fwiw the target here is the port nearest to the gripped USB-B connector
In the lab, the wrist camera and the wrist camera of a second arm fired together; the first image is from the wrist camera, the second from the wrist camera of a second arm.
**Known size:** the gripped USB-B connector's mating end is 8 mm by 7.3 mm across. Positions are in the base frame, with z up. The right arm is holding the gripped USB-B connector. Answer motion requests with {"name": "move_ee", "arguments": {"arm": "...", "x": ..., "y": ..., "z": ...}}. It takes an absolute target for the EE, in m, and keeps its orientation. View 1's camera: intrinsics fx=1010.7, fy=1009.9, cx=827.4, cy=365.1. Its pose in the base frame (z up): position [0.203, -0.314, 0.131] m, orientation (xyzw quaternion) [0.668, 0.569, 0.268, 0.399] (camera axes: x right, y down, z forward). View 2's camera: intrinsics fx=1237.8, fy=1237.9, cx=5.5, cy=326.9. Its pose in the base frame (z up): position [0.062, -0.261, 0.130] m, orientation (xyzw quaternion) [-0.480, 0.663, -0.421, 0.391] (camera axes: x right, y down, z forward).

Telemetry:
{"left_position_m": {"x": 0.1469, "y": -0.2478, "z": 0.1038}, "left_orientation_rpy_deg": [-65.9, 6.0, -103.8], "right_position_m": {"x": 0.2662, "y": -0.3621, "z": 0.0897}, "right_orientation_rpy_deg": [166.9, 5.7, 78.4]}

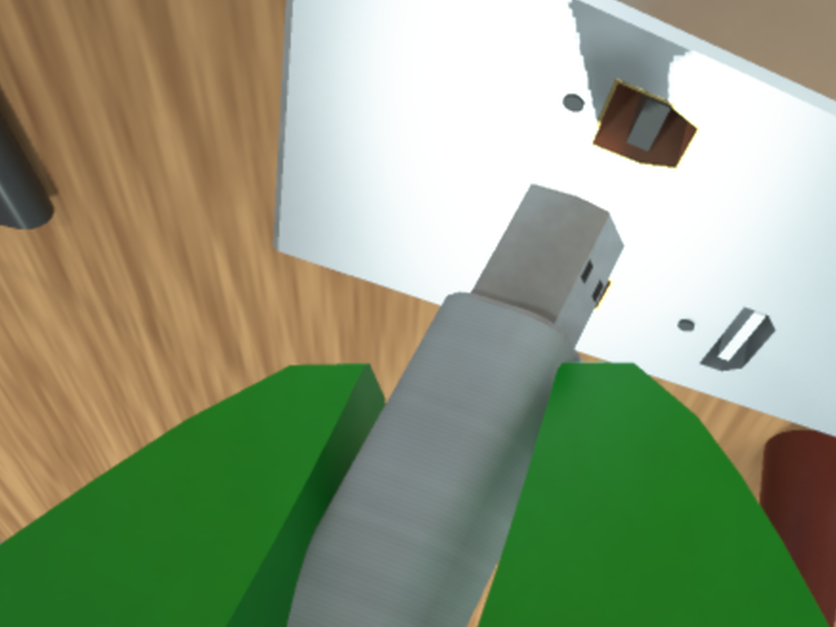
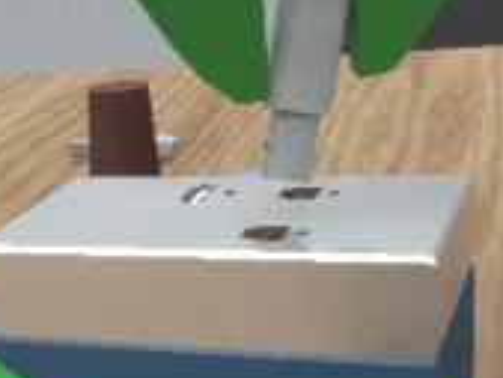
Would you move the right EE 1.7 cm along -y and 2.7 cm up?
{"name": "move_ee", "arguments": {"arm": "right", "x": 0.2662, "y": -0.3791, "z": 0.1167}}
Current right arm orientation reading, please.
[166.9, 5.7, 78.4]
